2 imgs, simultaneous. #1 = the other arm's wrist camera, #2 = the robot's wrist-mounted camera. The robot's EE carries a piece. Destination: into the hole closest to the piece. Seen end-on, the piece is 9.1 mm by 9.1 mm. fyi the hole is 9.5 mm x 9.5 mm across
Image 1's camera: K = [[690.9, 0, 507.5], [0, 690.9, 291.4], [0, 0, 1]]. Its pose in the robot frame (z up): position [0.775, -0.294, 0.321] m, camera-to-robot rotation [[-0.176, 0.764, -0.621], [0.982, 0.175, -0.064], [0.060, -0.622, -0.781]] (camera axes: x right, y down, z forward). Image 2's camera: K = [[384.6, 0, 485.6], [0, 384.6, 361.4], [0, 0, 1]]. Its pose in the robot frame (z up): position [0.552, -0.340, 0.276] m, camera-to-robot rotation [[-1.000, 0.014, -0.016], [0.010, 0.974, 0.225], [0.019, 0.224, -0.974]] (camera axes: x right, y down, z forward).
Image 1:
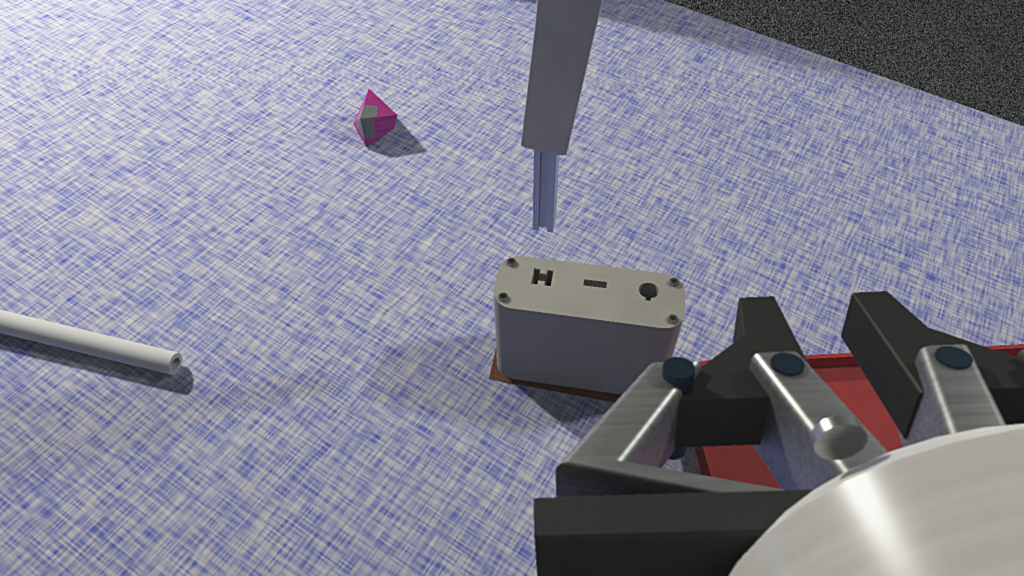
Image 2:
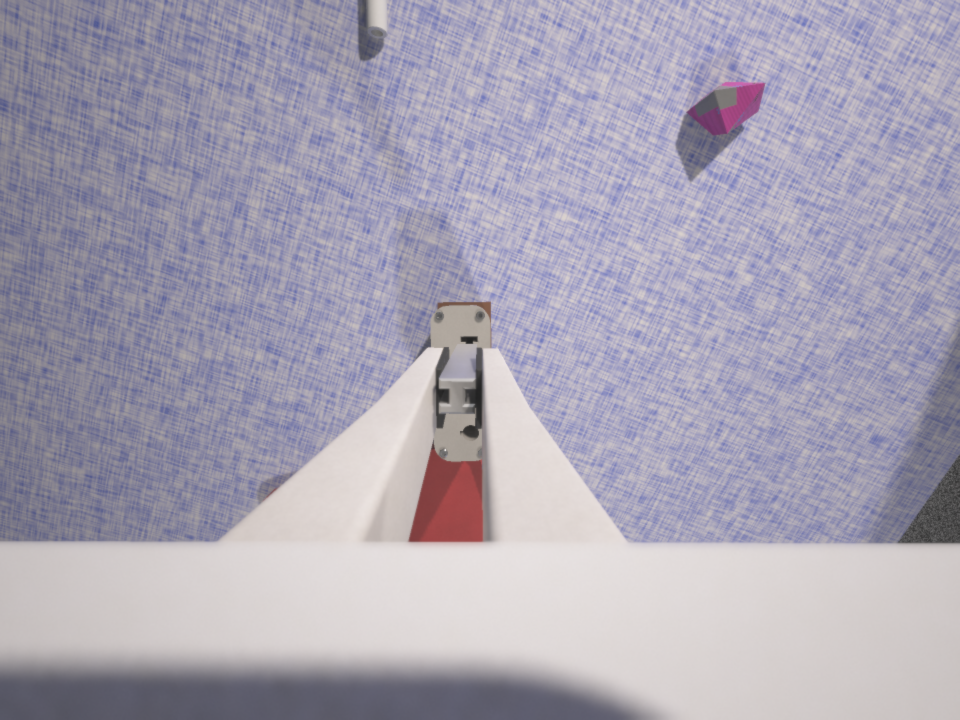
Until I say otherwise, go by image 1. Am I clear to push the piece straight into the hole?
Yes. It's lined up and straight, so push it straight in.
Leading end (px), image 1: (544, 224)
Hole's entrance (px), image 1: (542, 277)
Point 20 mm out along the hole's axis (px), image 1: (543, 249)
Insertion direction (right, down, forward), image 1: [0.02, 0.63, 0.77]
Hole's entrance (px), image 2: (469, 345)
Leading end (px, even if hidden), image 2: (467, 353)
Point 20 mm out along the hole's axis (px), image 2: (468, 349)
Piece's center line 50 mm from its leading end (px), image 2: (462, 371)
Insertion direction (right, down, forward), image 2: [-0.02, -0.15, 0.99]
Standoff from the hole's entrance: 36 mm
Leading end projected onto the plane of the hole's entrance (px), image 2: (469, 345)
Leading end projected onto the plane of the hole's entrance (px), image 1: (542, 277)
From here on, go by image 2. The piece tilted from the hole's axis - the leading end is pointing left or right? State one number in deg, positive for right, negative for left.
0.0
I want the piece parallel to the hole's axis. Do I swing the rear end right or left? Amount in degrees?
0.0°
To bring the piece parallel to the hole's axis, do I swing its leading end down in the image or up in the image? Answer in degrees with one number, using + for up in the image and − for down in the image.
0.0
